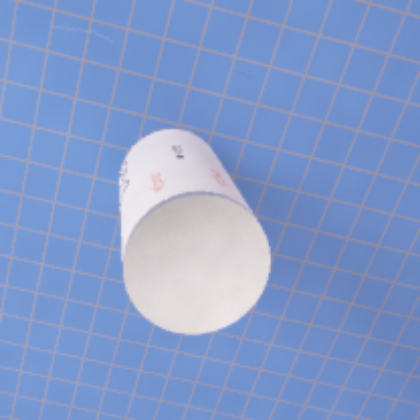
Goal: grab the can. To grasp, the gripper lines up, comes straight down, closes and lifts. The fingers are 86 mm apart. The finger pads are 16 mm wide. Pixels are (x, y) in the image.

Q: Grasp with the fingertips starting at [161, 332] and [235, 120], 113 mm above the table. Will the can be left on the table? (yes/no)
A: no
